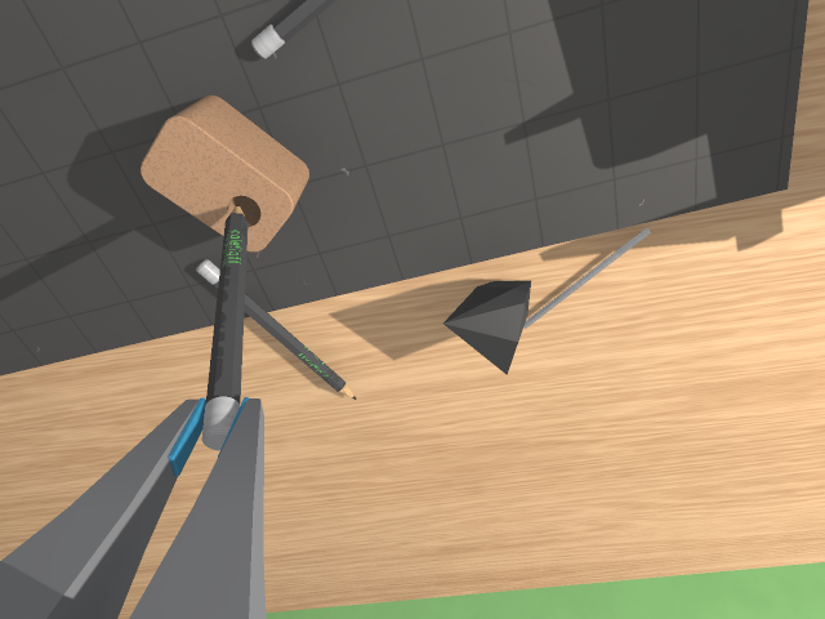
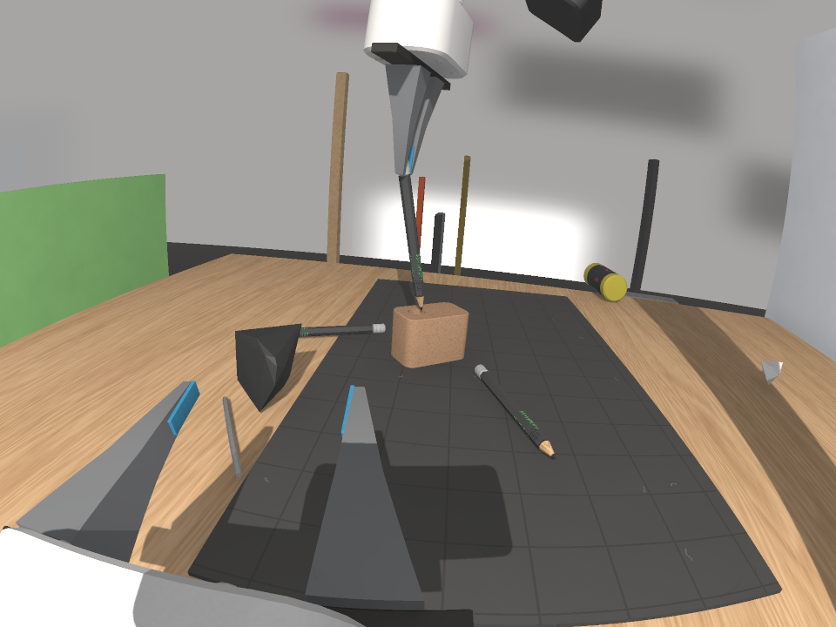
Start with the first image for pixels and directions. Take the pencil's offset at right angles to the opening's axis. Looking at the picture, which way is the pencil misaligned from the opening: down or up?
Up
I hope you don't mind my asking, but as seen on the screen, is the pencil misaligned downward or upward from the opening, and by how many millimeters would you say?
Upward, 3.2 mm
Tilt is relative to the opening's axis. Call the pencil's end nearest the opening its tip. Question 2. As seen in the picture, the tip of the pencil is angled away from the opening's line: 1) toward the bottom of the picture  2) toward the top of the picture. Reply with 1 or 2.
2
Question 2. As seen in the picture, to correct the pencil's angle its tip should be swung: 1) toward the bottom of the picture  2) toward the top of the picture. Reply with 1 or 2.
1
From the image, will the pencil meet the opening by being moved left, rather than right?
No
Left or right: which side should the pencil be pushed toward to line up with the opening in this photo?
right
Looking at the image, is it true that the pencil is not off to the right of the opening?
Yes
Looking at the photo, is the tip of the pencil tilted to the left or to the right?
To the left.
